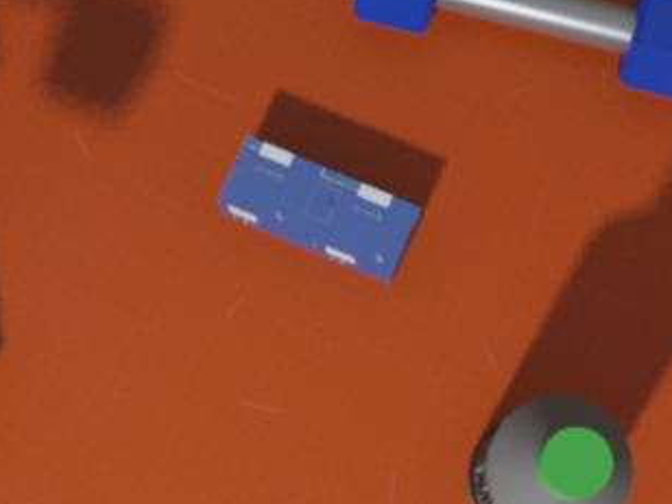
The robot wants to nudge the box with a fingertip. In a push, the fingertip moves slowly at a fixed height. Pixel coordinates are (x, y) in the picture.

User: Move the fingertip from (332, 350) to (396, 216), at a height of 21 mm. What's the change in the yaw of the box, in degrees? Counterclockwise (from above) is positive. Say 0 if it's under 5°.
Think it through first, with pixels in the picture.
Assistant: In the picture, it goes mostly up.
The center of mass is at (319, 210).
The push's line passes right of the center of mass.
Pushing up, right of the center of mass, turns it counterclockwise.
Answer: 42
